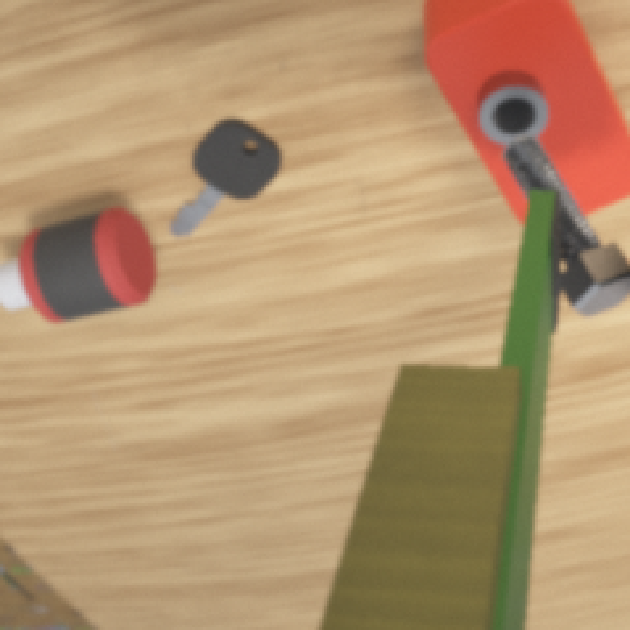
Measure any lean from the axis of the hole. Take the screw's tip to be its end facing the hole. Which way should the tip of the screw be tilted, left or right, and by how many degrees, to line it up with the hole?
Right, 16 degrees

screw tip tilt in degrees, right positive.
-16

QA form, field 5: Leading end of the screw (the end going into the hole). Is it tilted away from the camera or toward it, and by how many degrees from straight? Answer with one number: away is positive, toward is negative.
-23°
